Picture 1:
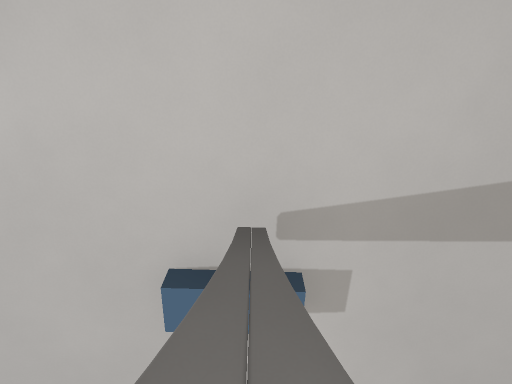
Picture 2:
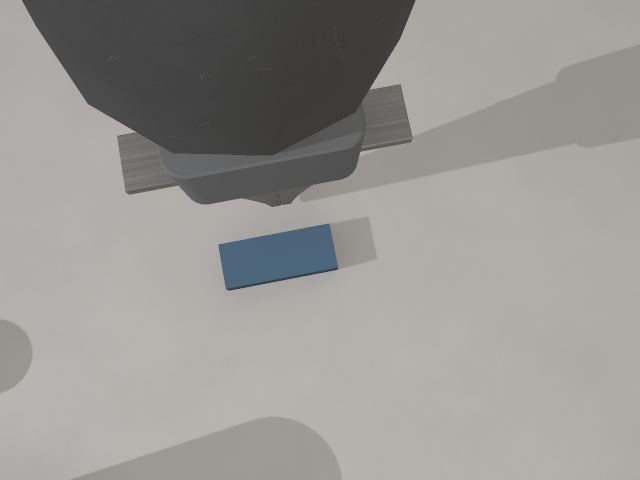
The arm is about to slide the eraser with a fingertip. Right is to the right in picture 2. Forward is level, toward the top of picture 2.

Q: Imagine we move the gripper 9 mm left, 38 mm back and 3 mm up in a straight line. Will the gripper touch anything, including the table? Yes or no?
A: Yes
